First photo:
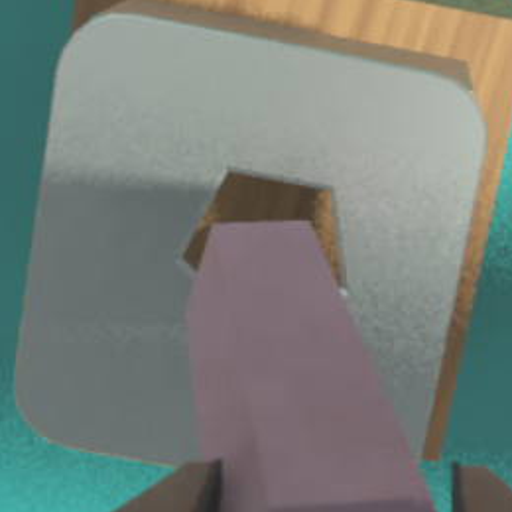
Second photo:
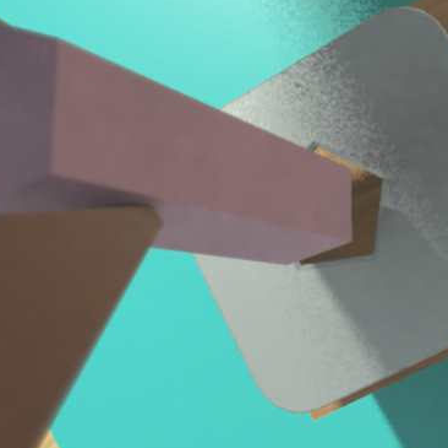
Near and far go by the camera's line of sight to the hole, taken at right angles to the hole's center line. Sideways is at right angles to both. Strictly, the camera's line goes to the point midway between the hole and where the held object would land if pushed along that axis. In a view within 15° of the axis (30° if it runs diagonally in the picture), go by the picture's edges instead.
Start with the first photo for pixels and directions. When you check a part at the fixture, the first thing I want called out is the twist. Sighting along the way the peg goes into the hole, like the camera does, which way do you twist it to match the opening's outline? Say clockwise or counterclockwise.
clockwise

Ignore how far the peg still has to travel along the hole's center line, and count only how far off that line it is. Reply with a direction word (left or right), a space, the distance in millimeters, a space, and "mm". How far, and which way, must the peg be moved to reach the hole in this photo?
left 1 mm

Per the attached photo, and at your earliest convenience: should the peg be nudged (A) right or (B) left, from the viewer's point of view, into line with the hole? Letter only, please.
B

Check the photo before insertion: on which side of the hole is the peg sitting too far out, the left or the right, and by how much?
The right, 1 mm

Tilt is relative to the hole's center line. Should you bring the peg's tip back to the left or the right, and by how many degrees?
The right, 10.4°

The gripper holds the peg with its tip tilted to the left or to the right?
The tip is tilted to the left.
